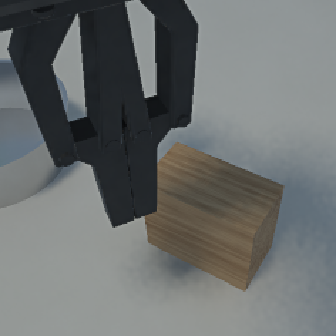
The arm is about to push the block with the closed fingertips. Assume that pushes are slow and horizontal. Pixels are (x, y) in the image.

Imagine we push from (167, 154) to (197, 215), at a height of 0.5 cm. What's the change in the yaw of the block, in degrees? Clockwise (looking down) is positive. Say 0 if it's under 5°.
-9
